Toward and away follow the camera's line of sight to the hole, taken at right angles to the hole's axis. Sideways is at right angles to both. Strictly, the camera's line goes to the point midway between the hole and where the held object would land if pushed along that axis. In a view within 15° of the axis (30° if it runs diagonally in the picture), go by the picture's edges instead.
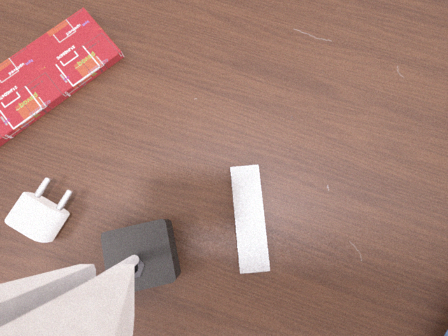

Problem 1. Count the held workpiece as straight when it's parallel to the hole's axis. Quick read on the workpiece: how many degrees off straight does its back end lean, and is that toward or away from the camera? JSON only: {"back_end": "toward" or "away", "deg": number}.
{"back_end": "toward", "deg": 11}
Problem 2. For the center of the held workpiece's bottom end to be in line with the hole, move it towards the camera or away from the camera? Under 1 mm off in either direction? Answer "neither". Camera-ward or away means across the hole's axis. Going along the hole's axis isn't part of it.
Away
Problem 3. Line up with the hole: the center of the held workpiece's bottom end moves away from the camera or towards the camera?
Away
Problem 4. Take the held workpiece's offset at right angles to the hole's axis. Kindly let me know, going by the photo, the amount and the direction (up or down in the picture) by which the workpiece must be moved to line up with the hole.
Down, 4.0 mm
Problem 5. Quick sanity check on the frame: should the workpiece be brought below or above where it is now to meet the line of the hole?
Below
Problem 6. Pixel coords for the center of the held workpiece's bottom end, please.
(133, 260)
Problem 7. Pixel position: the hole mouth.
(132, 267)
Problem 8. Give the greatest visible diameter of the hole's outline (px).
12 px
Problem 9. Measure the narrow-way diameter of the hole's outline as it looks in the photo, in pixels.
11 px
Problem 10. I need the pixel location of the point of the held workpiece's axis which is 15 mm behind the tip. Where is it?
(130, 262)
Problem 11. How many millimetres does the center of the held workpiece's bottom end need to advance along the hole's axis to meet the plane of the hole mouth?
2.6 mm
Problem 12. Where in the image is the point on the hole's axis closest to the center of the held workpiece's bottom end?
(131, 268)
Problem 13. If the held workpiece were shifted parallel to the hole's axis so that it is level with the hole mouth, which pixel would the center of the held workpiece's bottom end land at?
(135, 259)
